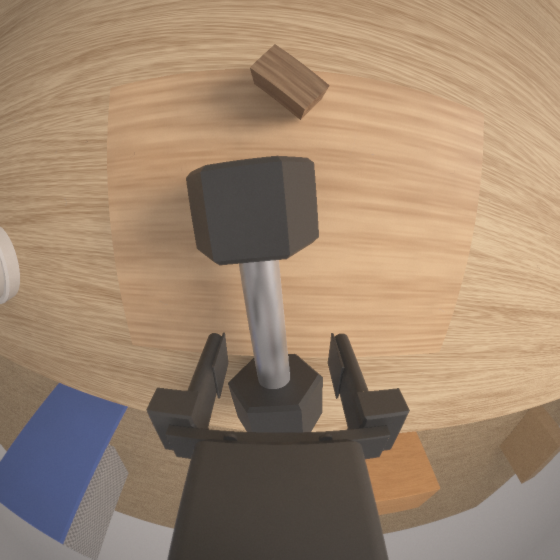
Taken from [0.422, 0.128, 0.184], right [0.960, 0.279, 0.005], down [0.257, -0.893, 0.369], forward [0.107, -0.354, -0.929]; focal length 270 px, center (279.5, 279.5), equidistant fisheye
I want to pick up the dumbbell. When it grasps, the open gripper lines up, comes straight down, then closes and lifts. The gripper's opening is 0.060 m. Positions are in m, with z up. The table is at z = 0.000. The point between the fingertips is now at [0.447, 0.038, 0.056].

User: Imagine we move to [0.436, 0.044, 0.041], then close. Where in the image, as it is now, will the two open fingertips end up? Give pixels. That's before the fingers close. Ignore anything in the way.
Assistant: [215, 321] and [311, 321]

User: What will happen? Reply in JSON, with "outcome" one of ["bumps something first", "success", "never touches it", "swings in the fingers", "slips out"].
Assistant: {"outcome": "slips out"}
